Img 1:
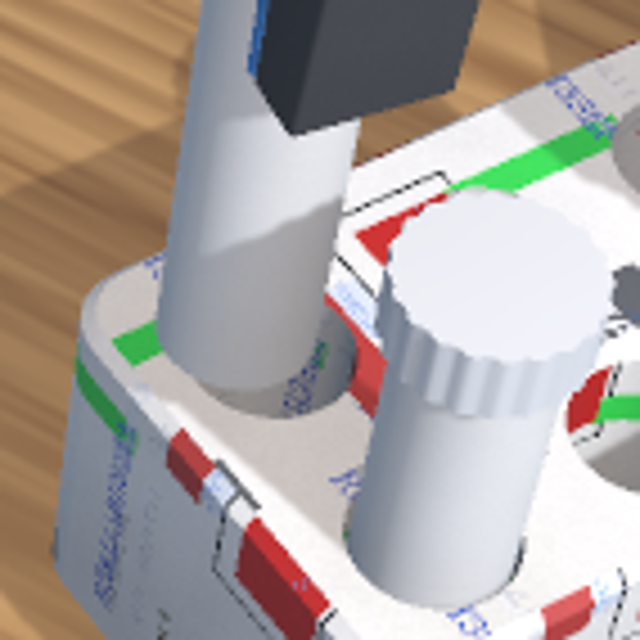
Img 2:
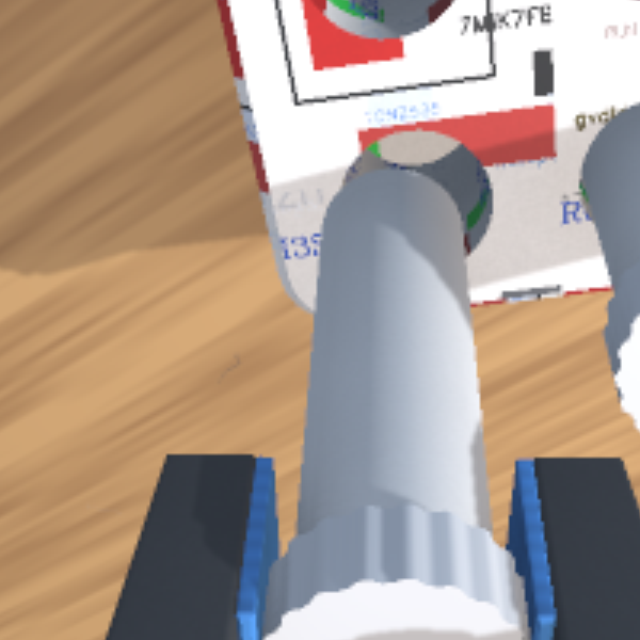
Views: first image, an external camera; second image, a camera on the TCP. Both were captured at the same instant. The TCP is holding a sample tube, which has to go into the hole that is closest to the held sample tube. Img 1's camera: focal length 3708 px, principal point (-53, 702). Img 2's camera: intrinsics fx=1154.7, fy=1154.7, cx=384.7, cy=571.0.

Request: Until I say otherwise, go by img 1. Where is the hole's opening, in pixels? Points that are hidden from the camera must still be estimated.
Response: (271, 350)
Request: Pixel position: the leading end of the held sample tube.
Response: (235, 333)
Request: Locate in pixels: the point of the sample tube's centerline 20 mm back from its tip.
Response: (253, 227)
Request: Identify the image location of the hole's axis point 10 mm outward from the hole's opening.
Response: (280, 299)
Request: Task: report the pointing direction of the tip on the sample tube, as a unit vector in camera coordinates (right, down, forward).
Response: [-0.05, 0.58, 0.81]
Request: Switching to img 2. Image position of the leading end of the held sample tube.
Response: (392, 233)
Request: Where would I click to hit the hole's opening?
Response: (415, 206)
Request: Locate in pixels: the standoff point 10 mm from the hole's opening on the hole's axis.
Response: (417, 239)
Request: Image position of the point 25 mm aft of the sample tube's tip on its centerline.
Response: (392, 322)
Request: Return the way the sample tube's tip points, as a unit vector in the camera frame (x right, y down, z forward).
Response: [0.00, -0.69, 0.72]
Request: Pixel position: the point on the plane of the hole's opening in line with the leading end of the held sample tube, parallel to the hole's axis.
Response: (392, 228)
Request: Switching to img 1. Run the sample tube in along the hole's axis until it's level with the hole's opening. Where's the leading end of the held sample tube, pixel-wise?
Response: (234, 339)
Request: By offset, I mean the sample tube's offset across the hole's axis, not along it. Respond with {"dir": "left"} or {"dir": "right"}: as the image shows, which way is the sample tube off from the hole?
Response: {"dir": "left"}
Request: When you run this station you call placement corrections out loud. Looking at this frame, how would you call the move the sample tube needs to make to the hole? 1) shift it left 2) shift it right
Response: 2
